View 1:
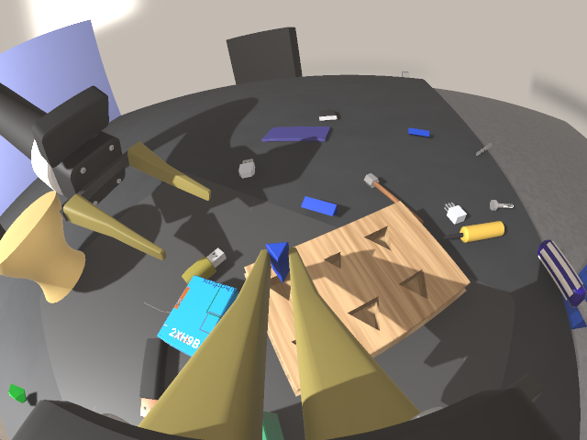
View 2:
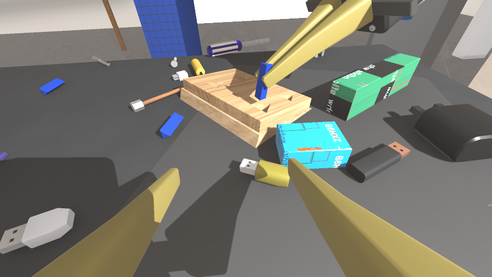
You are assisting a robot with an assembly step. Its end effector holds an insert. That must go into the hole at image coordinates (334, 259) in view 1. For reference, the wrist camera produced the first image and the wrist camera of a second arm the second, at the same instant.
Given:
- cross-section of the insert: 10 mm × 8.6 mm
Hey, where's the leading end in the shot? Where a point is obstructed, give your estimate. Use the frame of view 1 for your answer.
(282, 273)

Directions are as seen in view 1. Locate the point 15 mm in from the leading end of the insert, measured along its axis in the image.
(279, 262)

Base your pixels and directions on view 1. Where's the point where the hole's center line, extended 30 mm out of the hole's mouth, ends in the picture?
(338, 228)

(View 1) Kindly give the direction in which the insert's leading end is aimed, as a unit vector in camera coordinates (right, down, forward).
[0.03, 0.56, 0.83]

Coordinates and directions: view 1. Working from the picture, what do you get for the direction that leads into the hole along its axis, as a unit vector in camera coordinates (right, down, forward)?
[0.08, 0.64, 0.76]

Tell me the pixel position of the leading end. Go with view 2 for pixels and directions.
(260, 98)

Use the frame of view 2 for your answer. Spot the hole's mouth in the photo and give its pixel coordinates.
(236, 94)

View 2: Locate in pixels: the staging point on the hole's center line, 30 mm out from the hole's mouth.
(238, 62)

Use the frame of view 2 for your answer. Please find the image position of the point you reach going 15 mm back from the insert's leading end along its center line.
(263, 81)

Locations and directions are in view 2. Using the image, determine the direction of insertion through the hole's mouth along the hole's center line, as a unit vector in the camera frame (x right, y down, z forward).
[-0.07, 0.82, 0.56]

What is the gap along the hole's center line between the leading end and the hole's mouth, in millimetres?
7.4

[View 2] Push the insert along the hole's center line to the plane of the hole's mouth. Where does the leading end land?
(259, 106)

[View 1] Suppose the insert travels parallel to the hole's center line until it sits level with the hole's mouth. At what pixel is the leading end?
(283, 279)

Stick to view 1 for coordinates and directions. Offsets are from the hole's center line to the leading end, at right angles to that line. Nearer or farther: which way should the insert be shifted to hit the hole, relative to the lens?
Farther

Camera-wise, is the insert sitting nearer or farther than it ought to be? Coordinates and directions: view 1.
nearer

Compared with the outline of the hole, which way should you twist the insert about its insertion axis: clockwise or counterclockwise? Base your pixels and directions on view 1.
Twist it counterclockwise.

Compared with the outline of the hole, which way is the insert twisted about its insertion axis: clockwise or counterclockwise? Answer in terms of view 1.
It's twisted clockwise.

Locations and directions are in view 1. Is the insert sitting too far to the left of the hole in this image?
Yes

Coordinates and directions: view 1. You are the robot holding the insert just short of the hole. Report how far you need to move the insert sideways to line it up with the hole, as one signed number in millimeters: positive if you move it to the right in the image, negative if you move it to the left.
+29.5 mm

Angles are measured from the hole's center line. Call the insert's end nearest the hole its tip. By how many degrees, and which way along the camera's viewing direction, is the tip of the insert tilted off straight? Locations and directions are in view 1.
6° away from the camera

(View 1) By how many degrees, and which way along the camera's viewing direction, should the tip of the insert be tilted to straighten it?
6° toward the camera

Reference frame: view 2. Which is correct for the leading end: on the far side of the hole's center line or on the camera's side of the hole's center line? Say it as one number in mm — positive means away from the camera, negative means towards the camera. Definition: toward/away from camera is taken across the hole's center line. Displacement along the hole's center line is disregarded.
-23.0
